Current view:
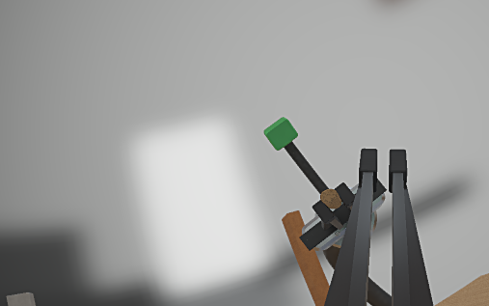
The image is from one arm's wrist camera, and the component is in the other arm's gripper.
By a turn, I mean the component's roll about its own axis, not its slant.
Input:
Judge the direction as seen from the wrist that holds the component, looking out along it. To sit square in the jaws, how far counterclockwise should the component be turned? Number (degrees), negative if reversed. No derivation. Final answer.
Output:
-15.7
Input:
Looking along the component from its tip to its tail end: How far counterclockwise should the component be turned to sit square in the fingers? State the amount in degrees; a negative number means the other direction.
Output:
+15.7
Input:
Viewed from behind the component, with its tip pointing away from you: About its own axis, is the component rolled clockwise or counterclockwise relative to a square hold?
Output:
counterclockwise
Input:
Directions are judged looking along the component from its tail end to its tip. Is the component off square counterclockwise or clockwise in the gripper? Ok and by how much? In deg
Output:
counterclockwise, 15.7 deg
